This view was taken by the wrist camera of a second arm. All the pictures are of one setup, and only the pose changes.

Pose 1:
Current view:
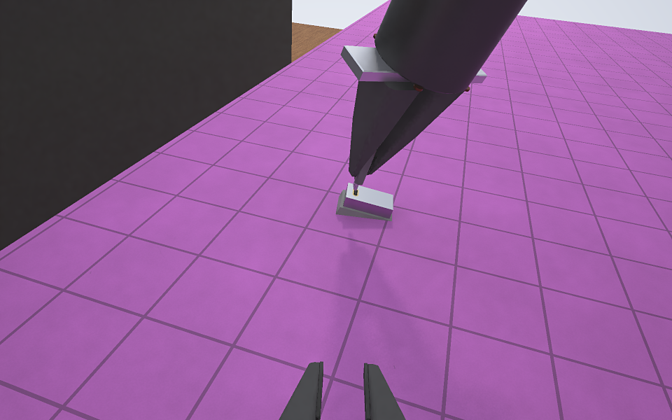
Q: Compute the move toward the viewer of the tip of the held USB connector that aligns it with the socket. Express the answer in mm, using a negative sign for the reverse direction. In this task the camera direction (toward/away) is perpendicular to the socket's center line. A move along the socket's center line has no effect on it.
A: -6.7

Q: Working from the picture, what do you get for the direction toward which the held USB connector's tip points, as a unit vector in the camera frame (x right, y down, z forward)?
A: [-0.28, 0.76, 0.59]

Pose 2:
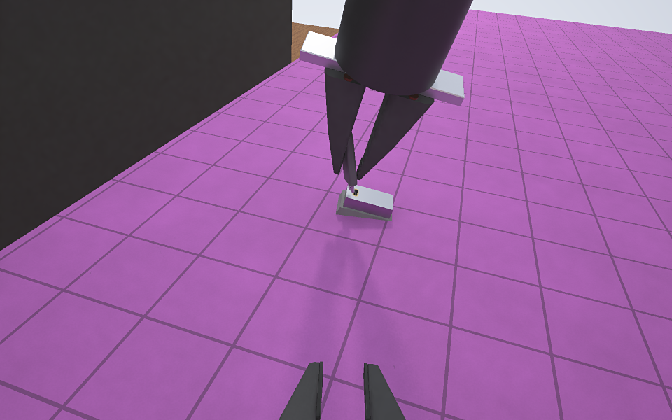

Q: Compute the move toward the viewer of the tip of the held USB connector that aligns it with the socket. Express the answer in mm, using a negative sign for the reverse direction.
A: -4.9

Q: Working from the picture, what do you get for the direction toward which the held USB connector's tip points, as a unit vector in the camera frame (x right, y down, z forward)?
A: [0.11, 0.81, 0.58]

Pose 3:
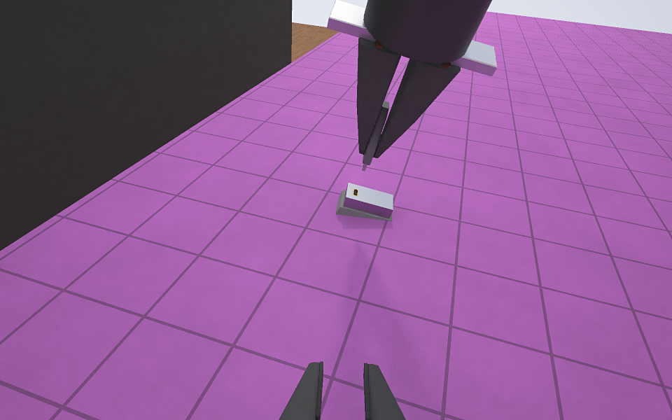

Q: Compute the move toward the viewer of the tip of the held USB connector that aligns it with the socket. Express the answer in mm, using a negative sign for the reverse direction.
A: 0.0

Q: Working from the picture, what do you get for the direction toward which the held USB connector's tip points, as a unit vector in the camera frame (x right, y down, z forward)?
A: [-0.24, 0.77, 0.59]

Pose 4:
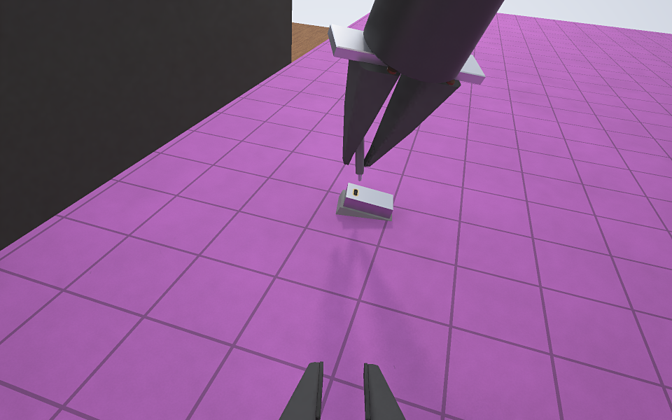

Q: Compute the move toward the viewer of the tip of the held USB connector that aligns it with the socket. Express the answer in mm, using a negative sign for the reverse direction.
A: 1.5

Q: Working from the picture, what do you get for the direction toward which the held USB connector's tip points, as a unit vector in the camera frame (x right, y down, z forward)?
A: [0.05, 0.81, 0.58]
